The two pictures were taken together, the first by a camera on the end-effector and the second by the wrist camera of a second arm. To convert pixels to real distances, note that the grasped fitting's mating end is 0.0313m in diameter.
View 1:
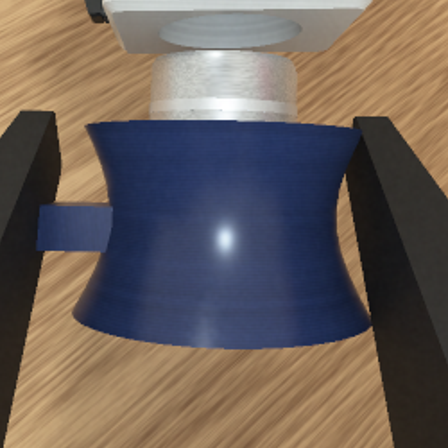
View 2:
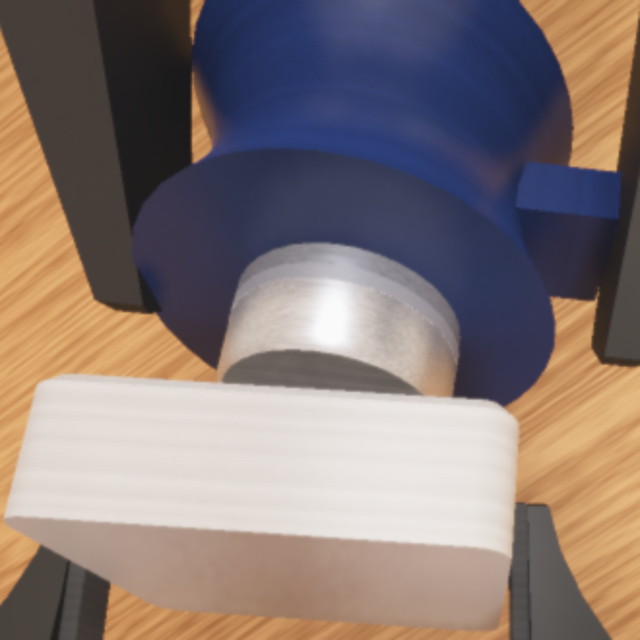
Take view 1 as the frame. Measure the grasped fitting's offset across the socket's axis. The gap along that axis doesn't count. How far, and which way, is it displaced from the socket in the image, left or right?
1.6 mm left
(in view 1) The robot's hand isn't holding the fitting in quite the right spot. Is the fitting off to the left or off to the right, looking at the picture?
It's off to the left.
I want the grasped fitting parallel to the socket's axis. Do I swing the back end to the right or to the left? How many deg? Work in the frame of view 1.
2 degrees right
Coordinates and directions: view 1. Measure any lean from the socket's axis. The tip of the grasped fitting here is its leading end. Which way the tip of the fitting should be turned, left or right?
It should be turned to the left.
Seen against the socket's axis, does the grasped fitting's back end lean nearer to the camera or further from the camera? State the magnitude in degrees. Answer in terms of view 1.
2 degrees further
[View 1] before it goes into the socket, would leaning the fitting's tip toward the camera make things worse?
yes
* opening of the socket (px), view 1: (229, 33)
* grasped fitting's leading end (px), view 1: (223, 62)
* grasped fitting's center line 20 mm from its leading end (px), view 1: (222, 156)
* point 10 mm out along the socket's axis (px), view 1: (231, 77)
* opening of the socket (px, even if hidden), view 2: (316, 459)
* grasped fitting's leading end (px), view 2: (333, 415)
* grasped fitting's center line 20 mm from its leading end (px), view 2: (356, 293)
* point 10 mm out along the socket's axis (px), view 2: (325, 392)
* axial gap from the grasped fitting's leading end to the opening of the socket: 6.5 mm
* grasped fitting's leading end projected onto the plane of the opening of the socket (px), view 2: (327, 459)
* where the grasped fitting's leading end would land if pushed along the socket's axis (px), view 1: (222, 32)
